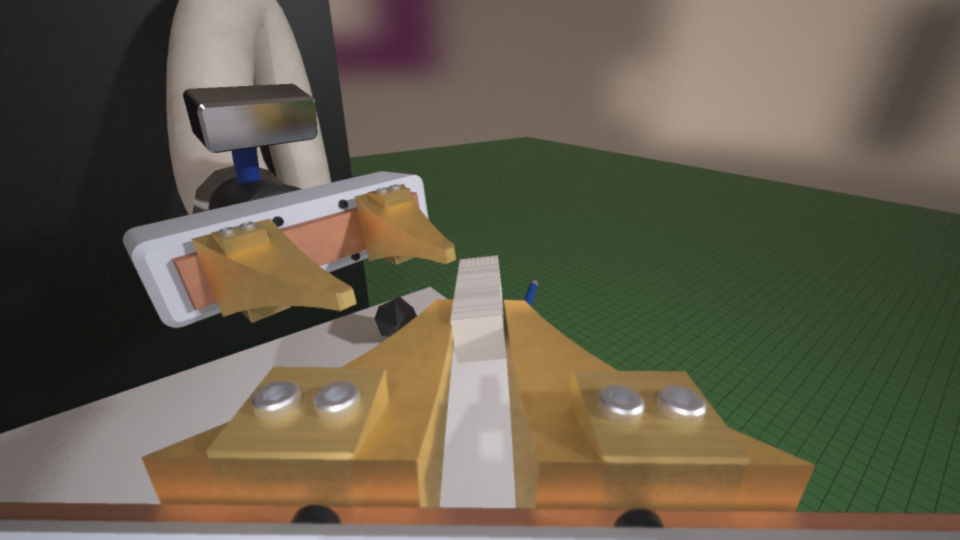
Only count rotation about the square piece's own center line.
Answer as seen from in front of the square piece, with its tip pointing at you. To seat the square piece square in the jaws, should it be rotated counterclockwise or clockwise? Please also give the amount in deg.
7° counterclockwise
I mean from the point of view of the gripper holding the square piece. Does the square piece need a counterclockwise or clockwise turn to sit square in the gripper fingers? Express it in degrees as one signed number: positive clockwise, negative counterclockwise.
+7
